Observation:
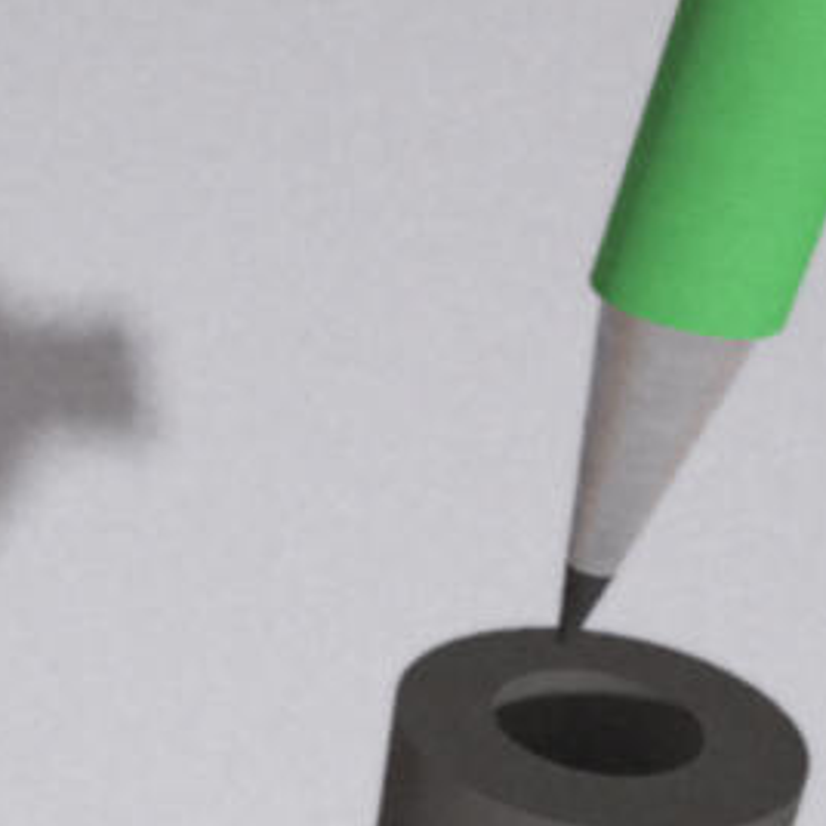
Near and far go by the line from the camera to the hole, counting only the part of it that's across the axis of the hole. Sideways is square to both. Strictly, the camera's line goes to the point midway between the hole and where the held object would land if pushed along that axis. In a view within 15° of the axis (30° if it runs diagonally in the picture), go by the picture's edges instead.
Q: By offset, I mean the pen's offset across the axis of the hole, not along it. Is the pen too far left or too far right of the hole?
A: left
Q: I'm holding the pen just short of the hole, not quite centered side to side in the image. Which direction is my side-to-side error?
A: Leftward.
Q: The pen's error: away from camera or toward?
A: Away from the camera.
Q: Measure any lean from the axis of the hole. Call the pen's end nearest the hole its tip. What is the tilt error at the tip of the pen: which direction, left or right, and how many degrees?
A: Left, 7°
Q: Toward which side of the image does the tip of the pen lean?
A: Left
